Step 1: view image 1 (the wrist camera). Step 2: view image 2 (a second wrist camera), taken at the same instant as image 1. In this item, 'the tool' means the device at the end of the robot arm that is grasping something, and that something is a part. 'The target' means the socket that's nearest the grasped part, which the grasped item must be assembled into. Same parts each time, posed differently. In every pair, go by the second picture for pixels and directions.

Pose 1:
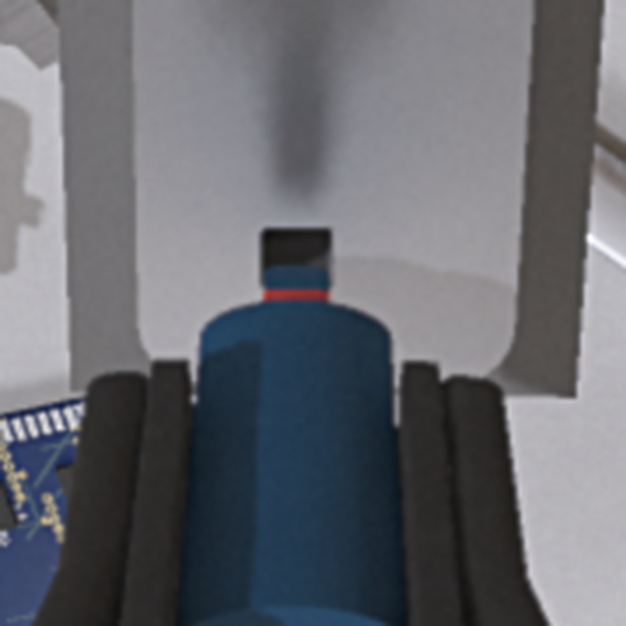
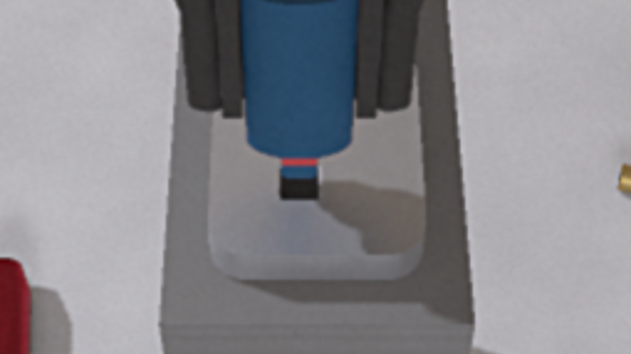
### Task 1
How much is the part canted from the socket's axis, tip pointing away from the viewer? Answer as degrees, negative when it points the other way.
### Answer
0
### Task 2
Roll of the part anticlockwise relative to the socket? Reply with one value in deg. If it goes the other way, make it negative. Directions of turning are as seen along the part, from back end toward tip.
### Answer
0
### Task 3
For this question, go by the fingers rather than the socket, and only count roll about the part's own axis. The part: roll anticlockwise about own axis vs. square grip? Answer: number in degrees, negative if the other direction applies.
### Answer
0
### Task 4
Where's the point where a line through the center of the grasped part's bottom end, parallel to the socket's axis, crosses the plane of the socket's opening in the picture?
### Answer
(299, 182)
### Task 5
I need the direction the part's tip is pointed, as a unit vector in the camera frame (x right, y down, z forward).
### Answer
[0.00, 0.64, 0.76]

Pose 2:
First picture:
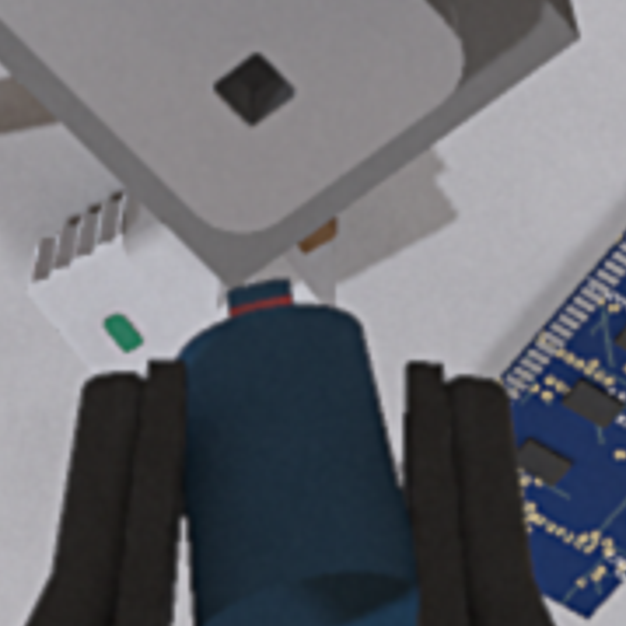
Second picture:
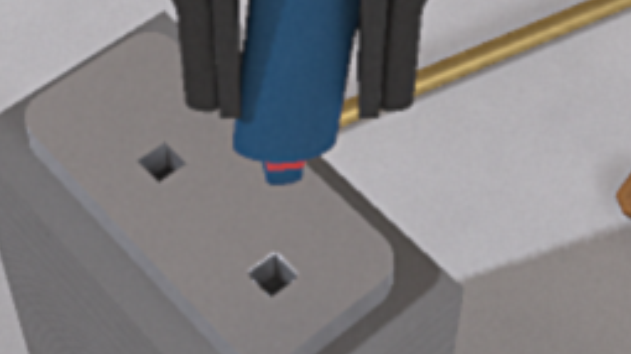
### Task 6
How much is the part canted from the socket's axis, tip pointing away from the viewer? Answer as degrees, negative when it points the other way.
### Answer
-5
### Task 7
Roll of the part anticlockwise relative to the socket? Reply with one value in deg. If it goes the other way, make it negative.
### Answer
-30
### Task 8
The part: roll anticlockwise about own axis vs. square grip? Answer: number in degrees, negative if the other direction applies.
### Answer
11
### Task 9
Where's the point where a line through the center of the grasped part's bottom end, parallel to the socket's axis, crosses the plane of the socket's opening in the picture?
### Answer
(281, 286)
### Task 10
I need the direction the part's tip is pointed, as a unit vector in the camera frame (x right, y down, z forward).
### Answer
[-0.10, 0.70, 0.70]

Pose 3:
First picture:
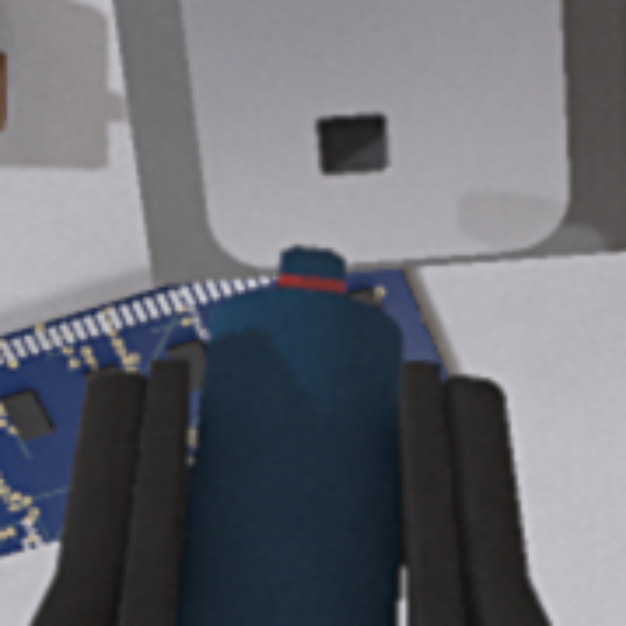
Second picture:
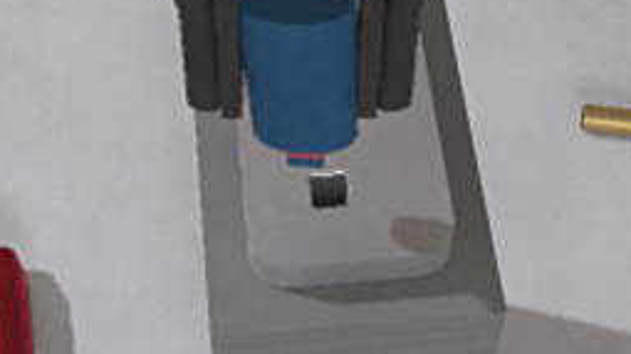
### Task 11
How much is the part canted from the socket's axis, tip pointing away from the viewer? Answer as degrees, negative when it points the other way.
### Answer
3
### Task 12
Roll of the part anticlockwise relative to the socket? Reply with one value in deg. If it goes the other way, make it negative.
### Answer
-11
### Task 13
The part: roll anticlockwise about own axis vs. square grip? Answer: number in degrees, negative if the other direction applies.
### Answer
-5
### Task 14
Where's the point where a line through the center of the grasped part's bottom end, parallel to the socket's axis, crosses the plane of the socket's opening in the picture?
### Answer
(306, 203)
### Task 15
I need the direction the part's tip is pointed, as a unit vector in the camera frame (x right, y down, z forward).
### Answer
[0.04, 0.55, 0.83]

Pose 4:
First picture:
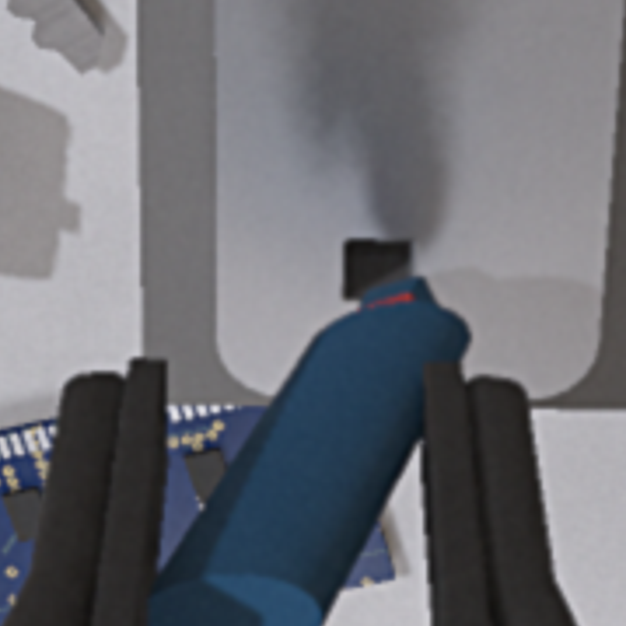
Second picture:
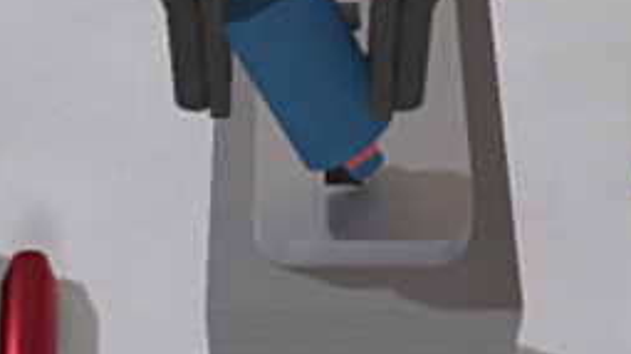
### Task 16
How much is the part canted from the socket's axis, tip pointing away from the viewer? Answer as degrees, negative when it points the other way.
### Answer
0
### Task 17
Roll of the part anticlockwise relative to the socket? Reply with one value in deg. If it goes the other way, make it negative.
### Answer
30
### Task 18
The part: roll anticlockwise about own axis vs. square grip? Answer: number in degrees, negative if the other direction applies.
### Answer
30
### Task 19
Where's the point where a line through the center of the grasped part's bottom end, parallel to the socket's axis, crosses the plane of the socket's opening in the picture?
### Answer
(365, 174)
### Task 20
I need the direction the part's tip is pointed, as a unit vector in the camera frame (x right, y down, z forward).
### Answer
[0.35, 0.62, 0.70]

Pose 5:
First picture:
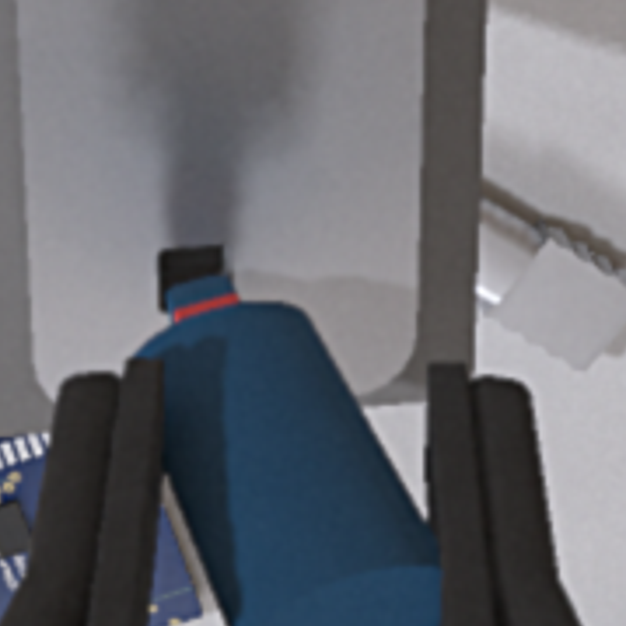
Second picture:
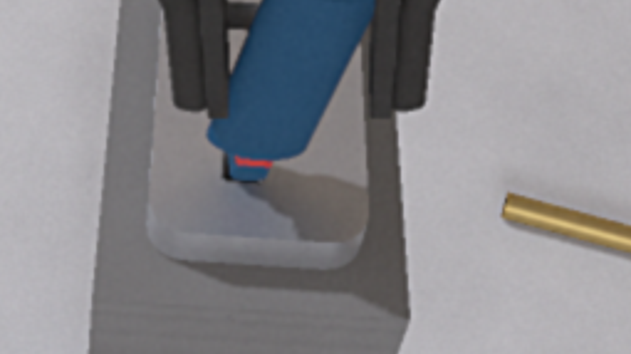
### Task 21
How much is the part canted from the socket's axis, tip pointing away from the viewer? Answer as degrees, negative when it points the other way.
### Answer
-3
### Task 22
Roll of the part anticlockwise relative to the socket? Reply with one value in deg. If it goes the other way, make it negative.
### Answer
7
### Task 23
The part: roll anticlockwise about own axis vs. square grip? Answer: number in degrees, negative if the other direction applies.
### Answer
8
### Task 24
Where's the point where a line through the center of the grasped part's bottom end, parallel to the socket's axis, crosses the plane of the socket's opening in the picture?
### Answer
(242, 173)
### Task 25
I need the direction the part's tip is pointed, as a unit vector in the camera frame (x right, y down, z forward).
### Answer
[-0.30, 0.66, 0.69]

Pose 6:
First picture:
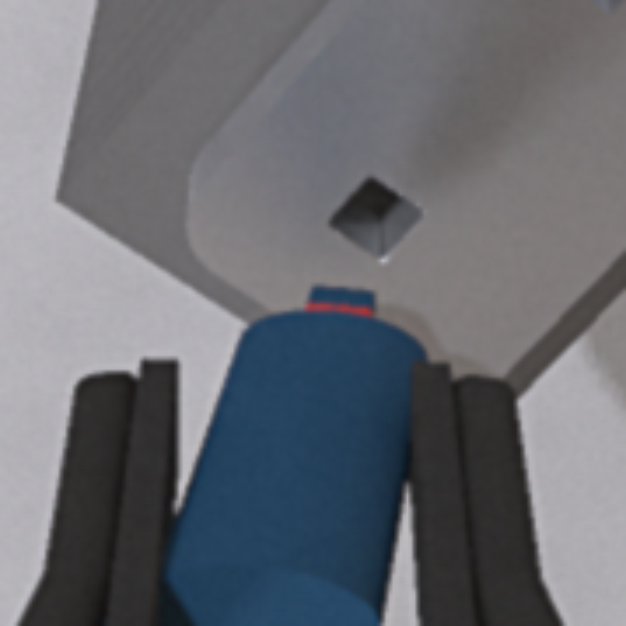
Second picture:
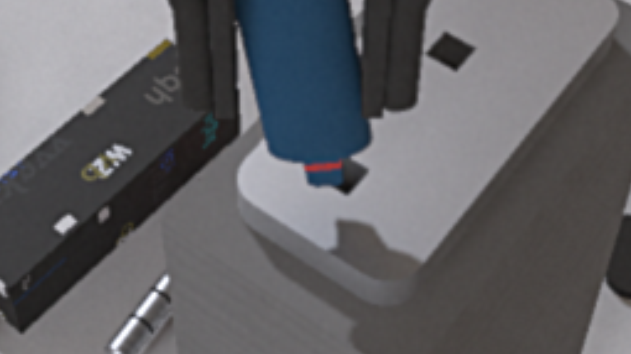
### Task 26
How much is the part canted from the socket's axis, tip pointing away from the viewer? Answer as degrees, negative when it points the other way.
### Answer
-6
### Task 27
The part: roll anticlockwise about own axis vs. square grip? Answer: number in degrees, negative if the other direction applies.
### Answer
0
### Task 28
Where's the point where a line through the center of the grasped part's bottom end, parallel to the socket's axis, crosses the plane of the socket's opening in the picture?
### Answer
(326, 199)
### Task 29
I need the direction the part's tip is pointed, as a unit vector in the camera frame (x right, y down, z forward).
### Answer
[0.14, 0.72, 0.68]
